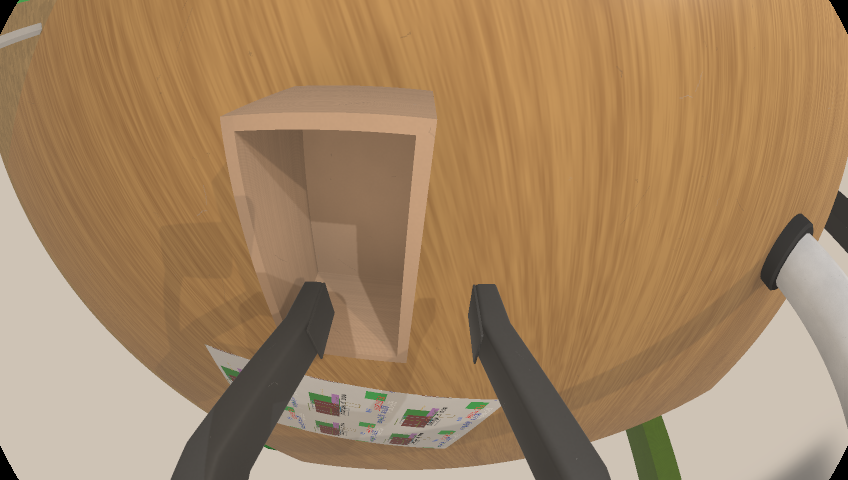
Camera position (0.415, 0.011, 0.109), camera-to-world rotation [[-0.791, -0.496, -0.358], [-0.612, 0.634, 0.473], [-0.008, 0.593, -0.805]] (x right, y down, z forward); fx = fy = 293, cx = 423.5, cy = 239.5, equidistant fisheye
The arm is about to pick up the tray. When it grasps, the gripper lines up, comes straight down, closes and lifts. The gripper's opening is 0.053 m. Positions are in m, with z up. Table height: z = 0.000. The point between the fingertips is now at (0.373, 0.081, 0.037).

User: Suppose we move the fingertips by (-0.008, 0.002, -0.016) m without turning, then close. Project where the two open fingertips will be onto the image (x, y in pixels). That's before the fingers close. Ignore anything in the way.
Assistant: (352, 281) and (475, 282)

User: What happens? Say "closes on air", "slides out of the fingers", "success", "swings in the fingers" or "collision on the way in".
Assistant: success
